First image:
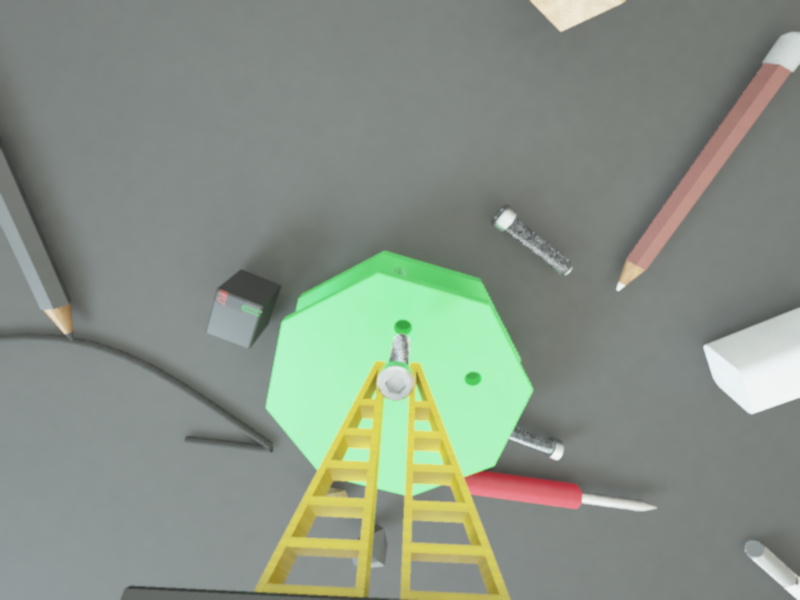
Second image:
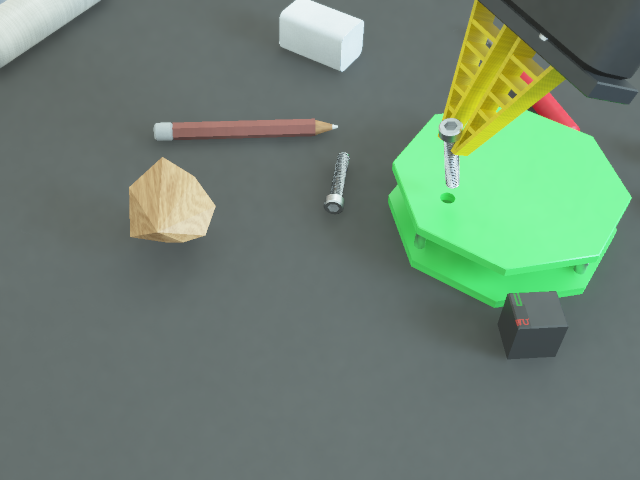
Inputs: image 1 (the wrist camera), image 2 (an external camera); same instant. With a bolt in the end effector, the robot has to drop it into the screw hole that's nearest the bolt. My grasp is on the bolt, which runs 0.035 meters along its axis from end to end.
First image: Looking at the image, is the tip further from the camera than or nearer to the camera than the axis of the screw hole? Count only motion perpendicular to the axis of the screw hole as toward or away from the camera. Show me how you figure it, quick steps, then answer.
The first image: tip at (401, 341), screw hole at (403, 327)
The second image: tip at (452, 183), screw hole at (447, 198)
Let g be the gap along the axis, d the offset away from the first image's camera, and s the offset to the right in the first image
s ≈ 0.1 mm
In the first image it looks 4.7 mm out along the axis: 0.47 g + 0.89 d = 4.7
In the second image it looks 6.3 mm out along the axis: 0.71 g + 0.42 d + 0.56 s = 6.3
Solving: g = 8.2 mm, d = 0.9 mm
Answer: further
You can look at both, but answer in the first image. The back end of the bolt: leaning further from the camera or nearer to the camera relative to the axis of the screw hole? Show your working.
Tip at (401, 341)
30 mm back along its center line: (396, 377)
If it were straight, that would be at (396, 397)
The difference has a component of 18.8 px nearer to the camera
At about 3.14 px/mm, that's 18.8 / 3.14 = 6.0 mm
Its back end leans asin(6.0 / 30) = 12° that way, so its tip points further from the camera
Answer: nearer
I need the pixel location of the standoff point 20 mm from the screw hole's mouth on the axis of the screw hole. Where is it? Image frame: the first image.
(400, 357)
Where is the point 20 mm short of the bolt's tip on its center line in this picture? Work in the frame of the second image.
(451, 151)
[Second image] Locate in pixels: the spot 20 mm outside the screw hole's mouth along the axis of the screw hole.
(454, 163)
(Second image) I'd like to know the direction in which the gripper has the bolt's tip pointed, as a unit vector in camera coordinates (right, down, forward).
[0.15, 0.58, 0.80]
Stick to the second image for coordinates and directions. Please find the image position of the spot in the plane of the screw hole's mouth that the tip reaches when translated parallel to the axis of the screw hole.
(449, 197)
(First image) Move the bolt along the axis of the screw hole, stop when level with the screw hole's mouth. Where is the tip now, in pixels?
(402, 330)
